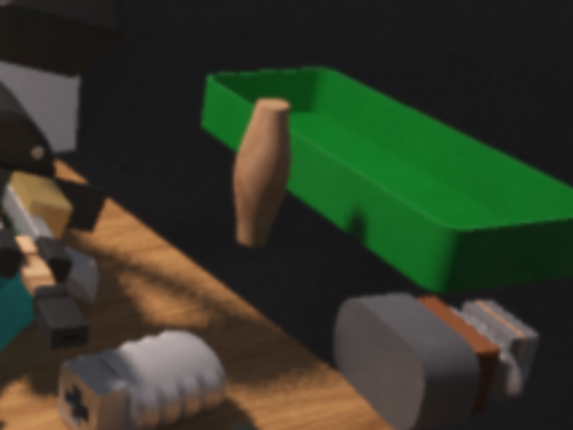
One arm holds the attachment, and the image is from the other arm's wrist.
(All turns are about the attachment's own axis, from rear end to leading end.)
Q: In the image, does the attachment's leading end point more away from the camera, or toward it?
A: toward
